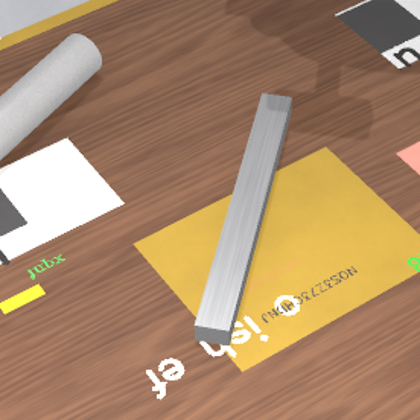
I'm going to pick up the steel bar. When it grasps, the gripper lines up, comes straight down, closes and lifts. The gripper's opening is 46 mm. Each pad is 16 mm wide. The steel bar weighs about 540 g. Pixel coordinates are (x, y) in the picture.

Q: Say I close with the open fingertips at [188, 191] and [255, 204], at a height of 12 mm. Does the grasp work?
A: No.
